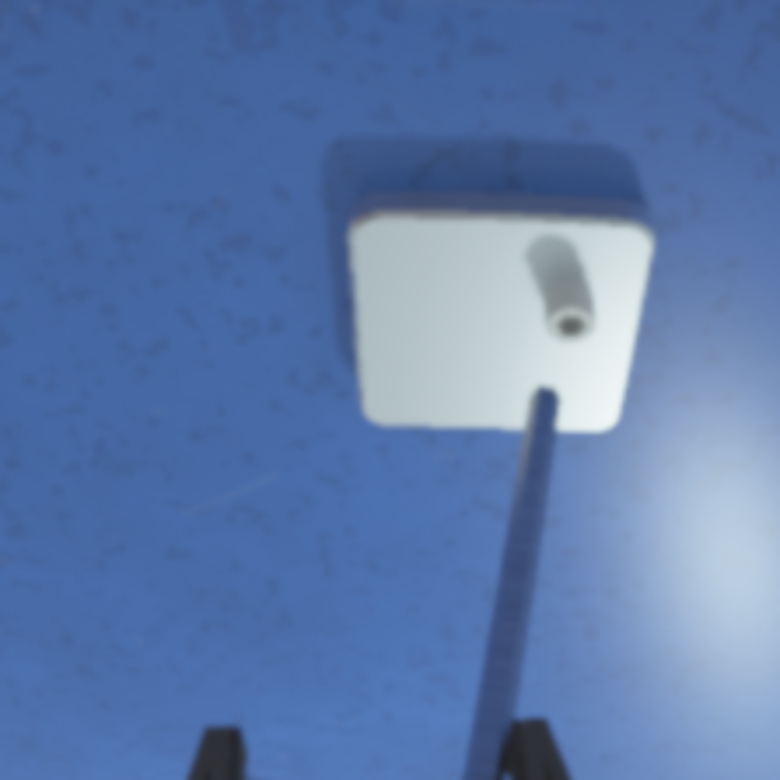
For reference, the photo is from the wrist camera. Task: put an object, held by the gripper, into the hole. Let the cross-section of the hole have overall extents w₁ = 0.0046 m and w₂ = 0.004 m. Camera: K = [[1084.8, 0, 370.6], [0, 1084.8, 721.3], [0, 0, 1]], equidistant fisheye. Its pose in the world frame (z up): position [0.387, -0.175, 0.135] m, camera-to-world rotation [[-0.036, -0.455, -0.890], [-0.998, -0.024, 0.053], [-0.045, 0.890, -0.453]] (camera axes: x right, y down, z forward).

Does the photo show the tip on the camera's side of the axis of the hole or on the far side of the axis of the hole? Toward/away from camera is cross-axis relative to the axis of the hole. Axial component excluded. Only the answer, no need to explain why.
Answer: Camera's side
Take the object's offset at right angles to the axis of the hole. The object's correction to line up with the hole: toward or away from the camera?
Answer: Away
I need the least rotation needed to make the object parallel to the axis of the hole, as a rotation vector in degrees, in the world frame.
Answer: [9, -5, 0]
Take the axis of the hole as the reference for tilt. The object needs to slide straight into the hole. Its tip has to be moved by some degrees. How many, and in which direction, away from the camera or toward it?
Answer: 7 degrees, toward the camera.
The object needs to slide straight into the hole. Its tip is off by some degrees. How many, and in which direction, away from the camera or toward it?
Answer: 7 degrees, away from the camera.
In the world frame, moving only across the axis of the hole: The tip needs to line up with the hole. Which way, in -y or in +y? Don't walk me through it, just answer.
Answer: -y
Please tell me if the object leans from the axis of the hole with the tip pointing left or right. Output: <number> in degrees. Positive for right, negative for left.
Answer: +8
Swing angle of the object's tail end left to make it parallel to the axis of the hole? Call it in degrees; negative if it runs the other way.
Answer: -8
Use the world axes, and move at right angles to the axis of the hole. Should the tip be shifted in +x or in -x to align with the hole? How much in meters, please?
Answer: -x, 0.0047 m
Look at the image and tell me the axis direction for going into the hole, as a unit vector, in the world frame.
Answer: [0.00, 0.00, -1.00]
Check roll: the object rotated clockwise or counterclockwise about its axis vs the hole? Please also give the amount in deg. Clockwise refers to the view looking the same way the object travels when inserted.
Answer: Can't tell exactly from this view: probably between 6° clockwise and 33° counterclockwise. I'd look again from closer, or from another side.
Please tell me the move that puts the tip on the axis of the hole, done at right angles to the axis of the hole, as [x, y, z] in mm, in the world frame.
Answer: [-4.7, -5.3, 0.0]
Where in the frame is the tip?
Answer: (545, 395)
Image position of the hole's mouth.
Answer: (571, 325)
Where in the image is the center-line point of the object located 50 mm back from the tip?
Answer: (496, 704)
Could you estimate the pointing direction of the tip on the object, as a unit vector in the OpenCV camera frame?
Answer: [0.20, -0.83, 0.52]
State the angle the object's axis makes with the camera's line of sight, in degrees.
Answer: 40°
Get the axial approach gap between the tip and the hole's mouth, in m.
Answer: 0.0195 m
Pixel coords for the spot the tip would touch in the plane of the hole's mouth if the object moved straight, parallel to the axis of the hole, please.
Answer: (537, 300)
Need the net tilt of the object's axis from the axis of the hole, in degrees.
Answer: 10°
